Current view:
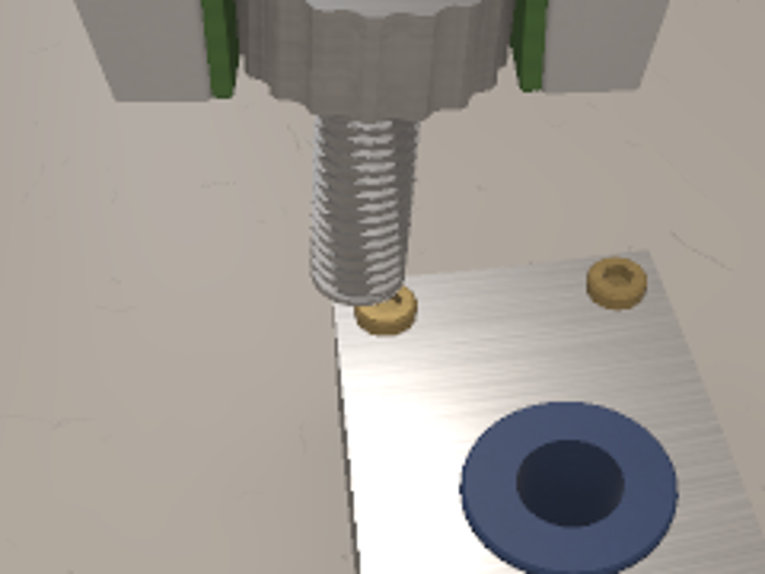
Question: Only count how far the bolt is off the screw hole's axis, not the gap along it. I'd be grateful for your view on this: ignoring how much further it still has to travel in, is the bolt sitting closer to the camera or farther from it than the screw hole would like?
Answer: farther
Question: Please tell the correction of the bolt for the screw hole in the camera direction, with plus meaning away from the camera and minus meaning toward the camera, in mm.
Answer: -20.2 mm
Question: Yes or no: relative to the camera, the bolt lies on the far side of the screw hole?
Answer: Yes
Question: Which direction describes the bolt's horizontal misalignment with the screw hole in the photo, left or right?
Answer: Left
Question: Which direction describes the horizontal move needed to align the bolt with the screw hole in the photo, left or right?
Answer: Right
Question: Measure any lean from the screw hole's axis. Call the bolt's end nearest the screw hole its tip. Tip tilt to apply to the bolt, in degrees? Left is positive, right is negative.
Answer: -4°
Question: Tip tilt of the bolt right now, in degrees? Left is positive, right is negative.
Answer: +4°
